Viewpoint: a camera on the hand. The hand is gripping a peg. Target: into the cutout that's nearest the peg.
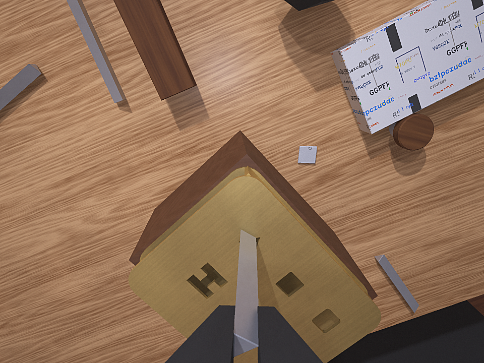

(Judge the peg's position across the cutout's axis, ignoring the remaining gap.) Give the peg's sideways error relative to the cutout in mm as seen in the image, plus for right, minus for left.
-3 mm
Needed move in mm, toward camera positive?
-5 mm
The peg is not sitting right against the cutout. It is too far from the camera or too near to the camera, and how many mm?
Too near to the camera, by 5 mm.
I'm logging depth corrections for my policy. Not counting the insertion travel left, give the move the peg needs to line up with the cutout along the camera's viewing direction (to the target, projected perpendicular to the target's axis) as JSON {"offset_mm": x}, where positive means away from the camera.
{"offset_mm": 5}
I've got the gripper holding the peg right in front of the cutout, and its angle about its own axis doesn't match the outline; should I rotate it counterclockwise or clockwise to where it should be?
Rotate it 43° counterclockwise.
